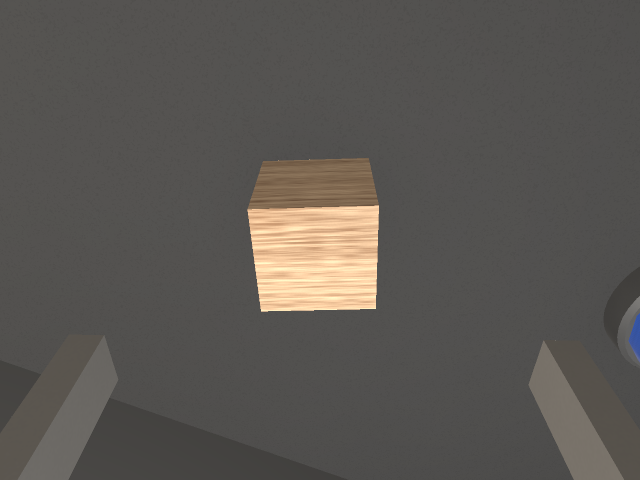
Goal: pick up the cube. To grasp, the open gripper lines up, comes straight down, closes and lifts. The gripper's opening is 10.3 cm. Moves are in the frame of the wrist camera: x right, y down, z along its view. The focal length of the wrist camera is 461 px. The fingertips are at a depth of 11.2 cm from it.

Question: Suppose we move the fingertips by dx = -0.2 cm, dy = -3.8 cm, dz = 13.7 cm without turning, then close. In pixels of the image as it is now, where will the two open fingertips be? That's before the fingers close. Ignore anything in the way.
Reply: [221, 222] and [412, 224]

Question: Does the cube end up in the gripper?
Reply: Yes
